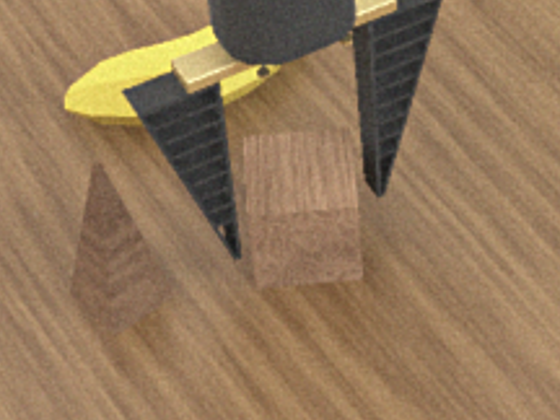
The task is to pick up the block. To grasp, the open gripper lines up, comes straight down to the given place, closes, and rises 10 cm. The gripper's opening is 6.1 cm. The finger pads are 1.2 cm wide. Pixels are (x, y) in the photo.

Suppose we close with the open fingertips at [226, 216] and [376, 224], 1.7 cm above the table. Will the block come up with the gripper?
Yes.
